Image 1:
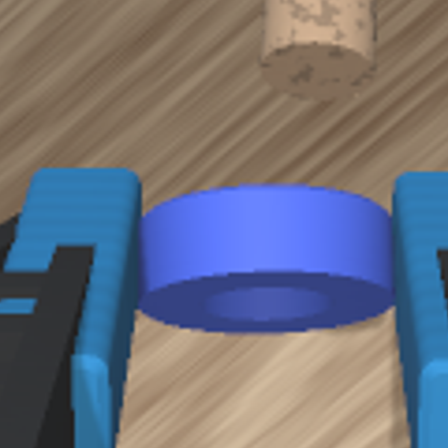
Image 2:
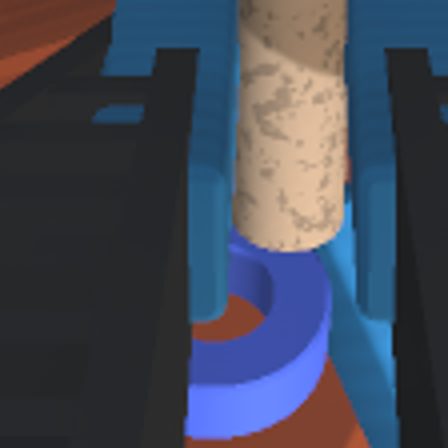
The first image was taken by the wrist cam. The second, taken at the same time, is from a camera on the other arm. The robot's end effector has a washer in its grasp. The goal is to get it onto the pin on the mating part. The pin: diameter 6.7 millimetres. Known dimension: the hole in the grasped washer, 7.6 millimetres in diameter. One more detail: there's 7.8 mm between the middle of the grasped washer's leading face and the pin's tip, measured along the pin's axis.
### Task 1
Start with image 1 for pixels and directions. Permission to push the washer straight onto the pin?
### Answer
Not yet. Swing the washer's tail end 4.8° to the left and 9.5° nearer to the camera, pivoting on its leading end. Move the washer 2.5 mm to the right and 4.1 mm nearer to the camera. Then push it straight on.
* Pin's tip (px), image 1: (317, 71)
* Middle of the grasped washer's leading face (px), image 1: (265, 220)
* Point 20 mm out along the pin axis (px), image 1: (299, 395)
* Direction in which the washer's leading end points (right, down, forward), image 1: [-0.03, -0.95, 0.32]
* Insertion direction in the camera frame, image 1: [0.05, -0.88, 0.47]
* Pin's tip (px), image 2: (287, 214)
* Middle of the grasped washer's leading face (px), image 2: (213, 291)
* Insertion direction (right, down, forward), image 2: [0.02, -0.85, -0.53]
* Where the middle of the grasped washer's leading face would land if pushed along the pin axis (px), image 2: (213, 193)
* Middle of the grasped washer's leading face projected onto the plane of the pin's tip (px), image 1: (272, 104)
